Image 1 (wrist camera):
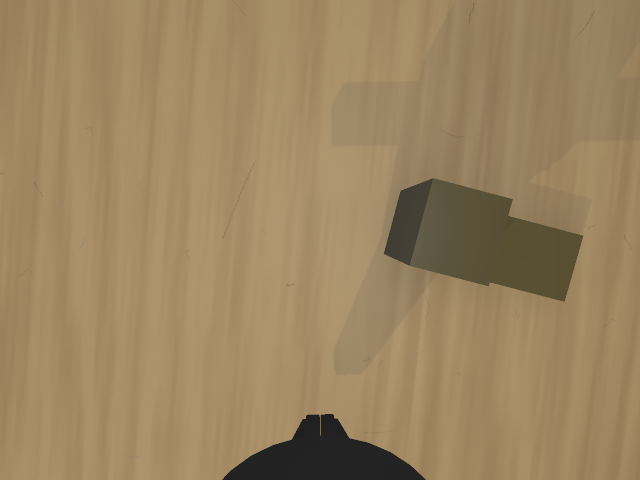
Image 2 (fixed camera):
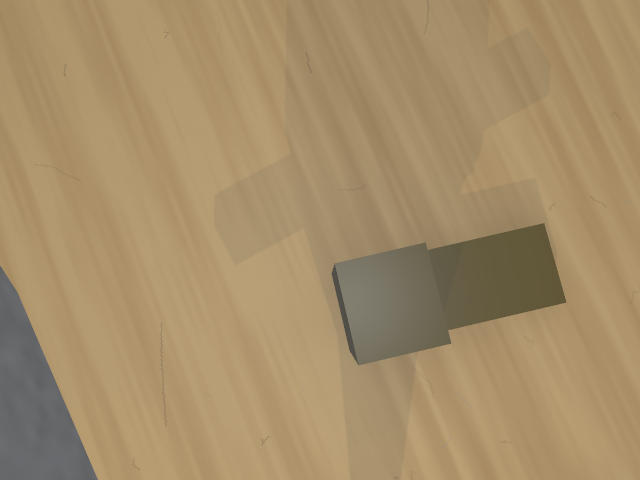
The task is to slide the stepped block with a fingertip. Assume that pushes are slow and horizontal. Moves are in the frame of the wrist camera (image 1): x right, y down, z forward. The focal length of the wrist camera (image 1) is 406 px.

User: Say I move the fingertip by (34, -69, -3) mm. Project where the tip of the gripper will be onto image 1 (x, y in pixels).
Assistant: (409, 249)

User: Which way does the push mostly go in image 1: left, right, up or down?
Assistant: up

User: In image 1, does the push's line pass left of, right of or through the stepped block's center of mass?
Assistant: Left of it

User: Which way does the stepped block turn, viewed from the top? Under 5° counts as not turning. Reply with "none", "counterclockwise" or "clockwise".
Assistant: clockwise

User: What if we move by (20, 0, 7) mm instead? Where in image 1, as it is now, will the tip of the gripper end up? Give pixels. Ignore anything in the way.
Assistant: (370, 419)

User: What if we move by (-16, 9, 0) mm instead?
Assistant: (279, 449)

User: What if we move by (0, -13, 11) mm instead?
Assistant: (320, 383)
